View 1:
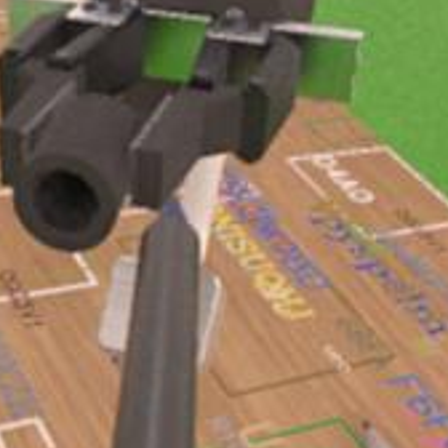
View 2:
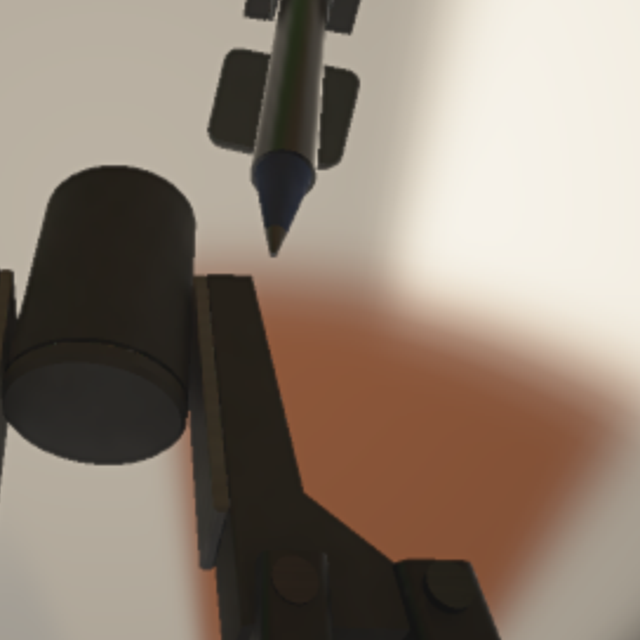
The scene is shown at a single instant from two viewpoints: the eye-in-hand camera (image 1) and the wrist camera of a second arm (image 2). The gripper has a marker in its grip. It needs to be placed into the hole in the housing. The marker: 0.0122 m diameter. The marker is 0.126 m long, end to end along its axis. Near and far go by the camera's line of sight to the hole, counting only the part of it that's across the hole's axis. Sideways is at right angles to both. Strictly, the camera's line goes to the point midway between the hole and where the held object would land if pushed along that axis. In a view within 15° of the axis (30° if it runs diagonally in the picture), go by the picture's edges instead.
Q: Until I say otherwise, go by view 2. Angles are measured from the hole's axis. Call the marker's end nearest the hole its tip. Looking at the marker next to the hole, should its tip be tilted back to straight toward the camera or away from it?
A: Its tip should be tilted back away from the camera.

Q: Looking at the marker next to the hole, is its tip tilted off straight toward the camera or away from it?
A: Its tip is tilted off toward the camera.

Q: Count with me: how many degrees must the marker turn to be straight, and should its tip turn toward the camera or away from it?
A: 3 degrees, away from the camera.

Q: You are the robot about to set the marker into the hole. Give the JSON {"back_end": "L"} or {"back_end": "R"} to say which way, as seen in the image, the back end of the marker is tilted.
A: {"back_end": "R"}

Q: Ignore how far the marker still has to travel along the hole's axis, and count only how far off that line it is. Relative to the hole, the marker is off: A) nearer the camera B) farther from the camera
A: B

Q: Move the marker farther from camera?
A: No

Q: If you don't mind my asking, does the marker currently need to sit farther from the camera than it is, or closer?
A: closer

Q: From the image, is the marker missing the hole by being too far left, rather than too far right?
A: No

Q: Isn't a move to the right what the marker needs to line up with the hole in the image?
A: No
